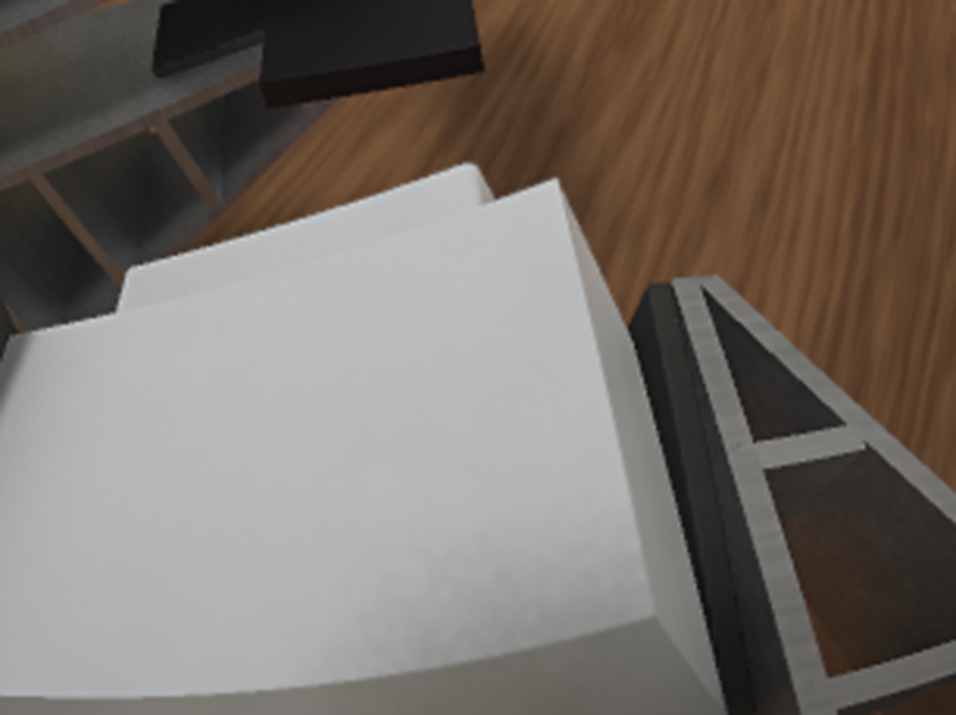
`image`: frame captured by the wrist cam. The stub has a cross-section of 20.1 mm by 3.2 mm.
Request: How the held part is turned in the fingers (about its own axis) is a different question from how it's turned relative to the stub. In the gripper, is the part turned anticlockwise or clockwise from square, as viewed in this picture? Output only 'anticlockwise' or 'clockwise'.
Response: anticlockwise
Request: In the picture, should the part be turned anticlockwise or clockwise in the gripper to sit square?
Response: clockwise
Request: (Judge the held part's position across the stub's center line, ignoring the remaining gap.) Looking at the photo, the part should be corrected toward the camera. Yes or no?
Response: Yes
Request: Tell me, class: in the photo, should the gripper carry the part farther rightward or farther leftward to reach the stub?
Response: It should carry it farther rightward.
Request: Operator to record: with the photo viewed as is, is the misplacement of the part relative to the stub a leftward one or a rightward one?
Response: Leftward
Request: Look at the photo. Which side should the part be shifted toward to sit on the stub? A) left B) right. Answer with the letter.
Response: B
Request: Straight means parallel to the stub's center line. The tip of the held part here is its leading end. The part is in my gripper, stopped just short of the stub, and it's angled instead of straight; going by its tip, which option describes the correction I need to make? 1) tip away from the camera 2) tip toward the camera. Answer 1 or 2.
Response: 2
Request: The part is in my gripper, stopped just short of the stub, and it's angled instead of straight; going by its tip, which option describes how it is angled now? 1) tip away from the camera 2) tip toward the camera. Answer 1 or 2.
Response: 1
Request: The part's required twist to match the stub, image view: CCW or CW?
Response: CW
